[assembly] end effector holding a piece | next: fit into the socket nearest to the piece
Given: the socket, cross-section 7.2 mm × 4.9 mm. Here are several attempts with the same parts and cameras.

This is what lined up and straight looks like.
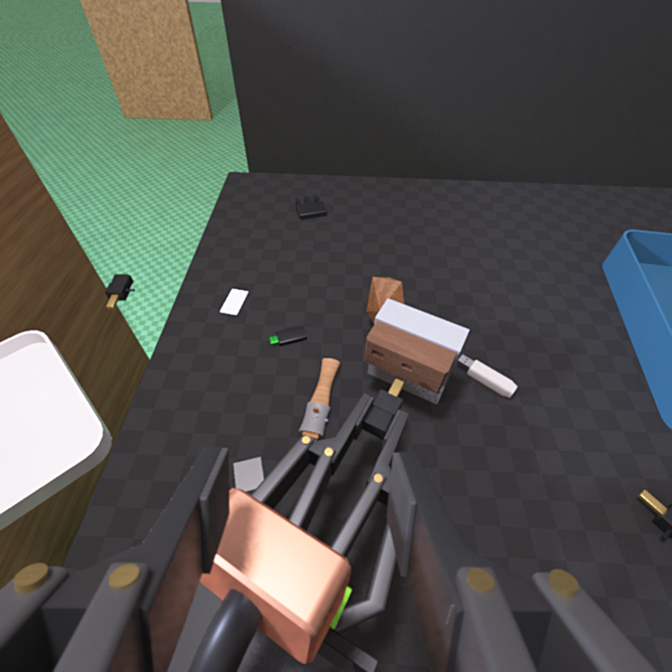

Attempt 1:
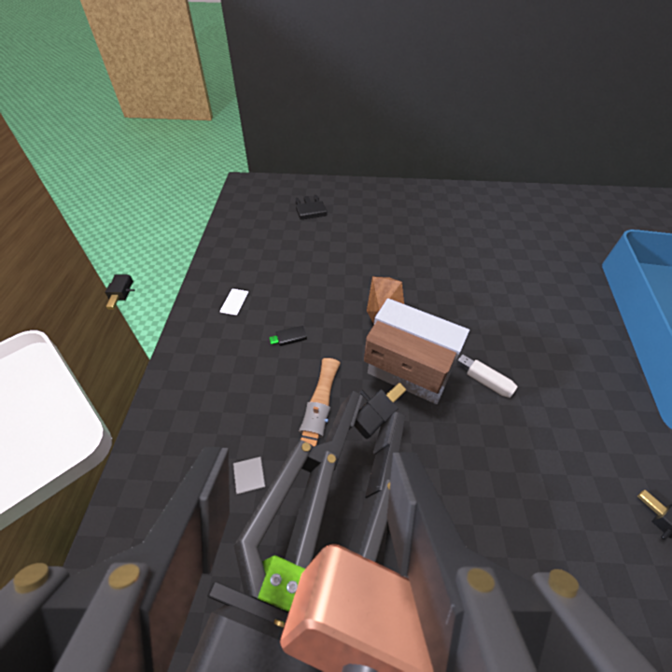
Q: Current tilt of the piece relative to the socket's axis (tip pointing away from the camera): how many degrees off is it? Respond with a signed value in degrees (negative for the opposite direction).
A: -3
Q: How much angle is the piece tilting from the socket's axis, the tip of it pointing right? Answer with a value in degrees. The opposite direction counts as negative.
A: +17
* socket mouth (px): (407, 367)
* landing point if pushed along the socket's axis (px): (412, 366)
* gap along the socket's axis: 19.4 mm

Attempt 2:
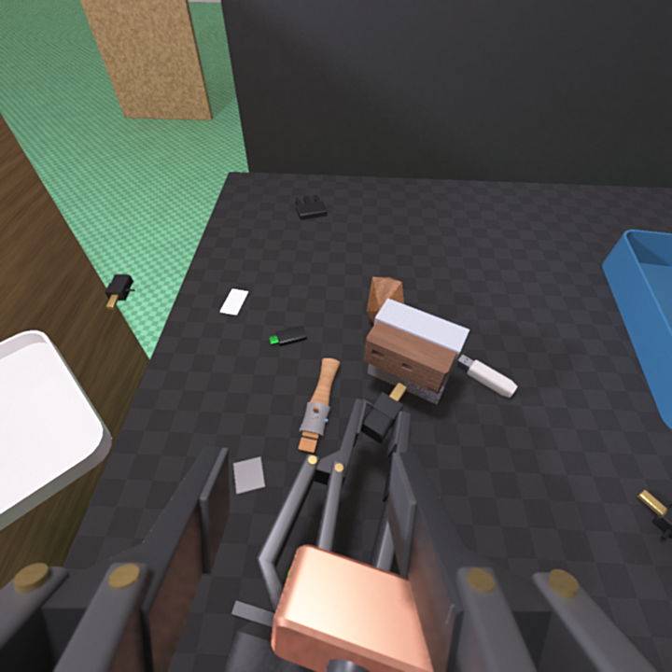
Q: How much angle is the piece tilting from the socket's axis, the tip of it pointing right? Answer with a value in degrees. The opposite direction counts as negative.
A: +6
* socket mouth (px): (407, 367)
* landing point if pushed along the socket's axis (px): (411, 367)
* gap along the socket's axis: 17.2 mm

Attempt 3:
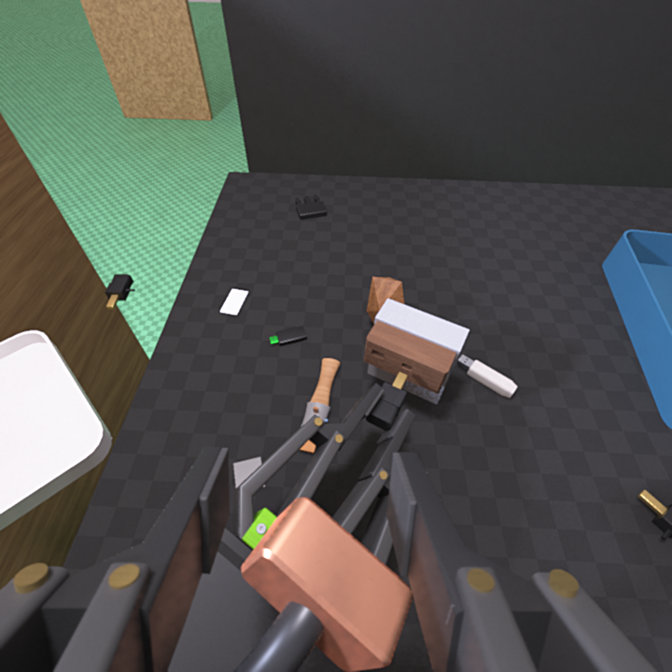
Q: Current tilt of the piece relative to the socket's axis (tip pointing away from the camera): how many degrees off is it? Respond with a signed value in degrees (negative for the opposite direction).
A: 0
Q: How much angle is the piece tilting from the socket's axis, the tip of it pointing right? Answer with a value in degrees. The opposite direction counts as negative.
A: 0
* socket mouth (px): (407, 367)
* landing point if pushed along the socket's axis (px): (407, 367)
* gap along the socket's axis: 7.5 mm

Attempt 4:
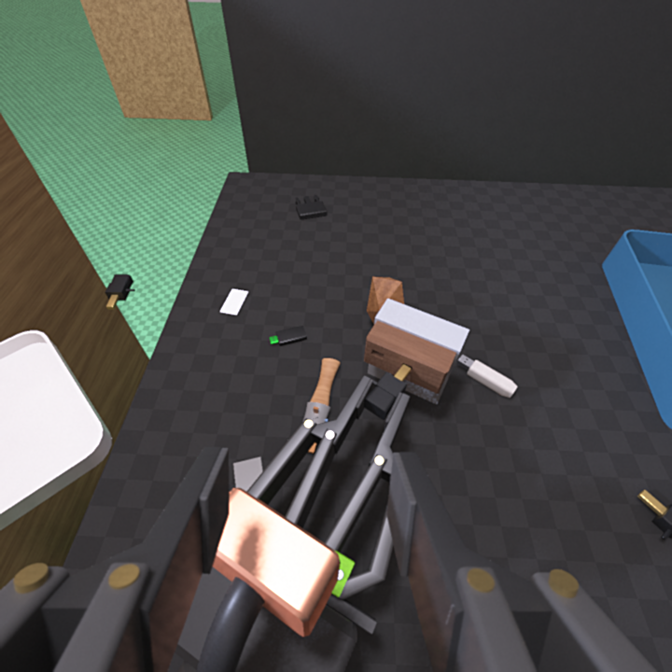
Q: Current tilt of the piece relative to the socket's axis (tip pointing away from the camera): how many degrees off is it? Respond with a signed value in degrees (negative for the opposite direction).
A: -1
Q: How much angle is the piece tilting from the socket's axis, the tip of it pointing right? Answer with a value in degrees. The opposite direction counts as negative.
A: +9
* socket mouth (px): (407, 367)
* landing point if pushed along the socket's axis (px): (407, 367)
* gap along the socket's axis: 0.6 mm

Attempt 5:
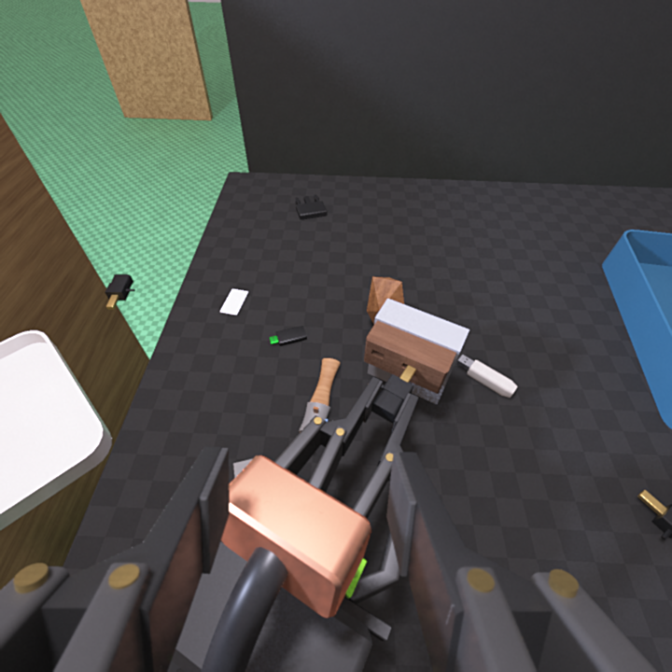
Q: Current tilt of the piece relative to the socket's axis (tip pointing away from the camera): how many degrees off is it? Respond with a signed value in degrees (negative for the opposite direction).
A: -2
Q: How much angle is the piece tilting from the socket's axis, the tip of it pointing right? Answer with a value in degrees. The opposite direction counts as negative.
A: +5
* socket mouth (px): (407, 367)
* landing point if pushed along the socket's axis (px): (412, 368)
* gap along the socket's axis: 0.4 mm

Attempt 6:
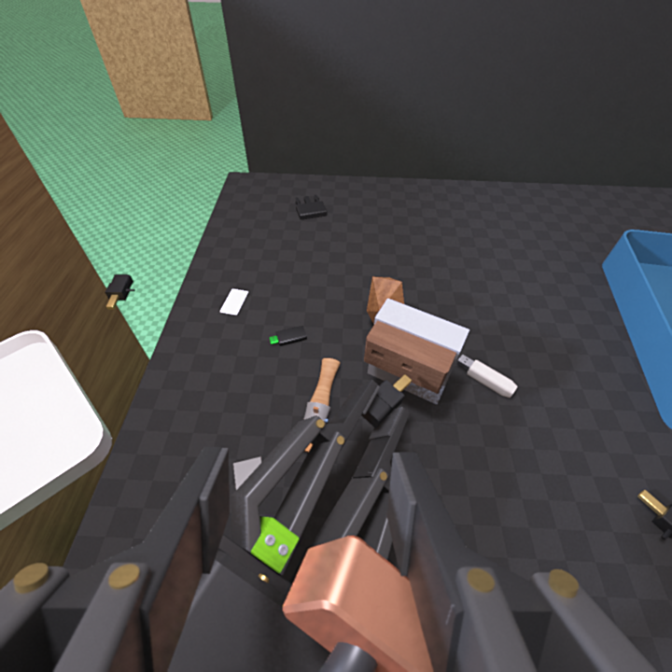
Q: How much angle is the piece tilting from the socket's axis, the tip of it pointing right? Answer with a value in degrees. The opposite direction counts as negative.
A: +16
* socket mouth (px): (407, 367)
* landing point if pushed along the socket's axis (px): (412, 369)
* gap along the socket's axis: 9.1 mm
